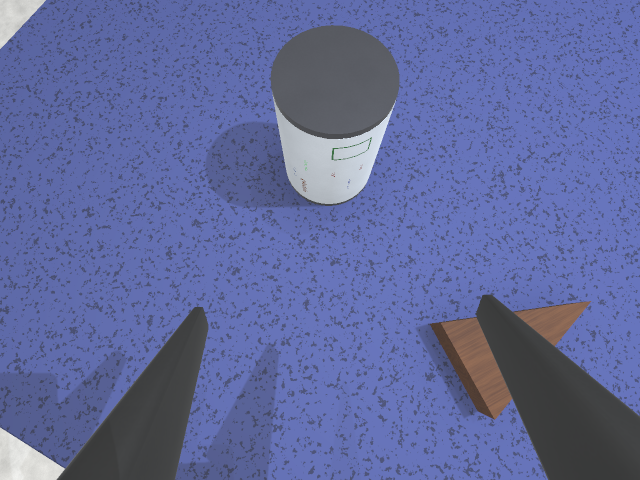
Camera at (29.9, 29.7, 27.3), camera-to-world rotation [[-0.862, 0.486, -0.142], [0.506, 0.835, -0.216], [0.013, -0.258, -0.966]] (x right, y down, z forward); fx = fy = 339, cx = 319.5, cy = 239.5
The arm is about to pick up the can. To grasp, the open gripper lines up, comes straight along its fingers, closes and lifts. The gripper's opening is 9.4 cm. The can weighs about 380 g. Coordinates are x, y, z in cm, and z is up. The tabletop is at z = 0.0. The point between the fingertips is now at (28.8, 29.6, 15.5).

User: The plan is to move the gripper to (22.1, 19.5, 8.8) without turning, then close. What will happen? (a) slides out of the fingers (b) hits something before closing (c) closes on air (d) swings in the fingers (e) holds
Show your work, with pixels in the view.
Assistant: Open fingertips: (265, 121) and (415, 116)
Their height above the table: 8.8 cm
Way in: clear.
The fingers overlap it by 3.3 cm from their tips.
Width at the pads: 7.0 cm
Once gripped, the pads press on it about 15° from head-on.
Weight: about 380 g
Center of mass: (331, 131)
The pads can hold that.
Answer: e

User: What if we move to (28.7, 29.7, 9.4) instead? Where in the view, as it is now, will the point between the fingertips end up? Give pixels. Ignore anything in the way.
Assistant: (335, 316)

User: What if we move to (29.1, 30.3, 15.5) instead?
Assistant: (346, 332)

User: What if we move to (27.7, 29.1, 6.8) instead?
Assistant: (342, 302)

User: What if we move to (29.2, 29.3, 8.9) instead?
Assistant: (323, 317)
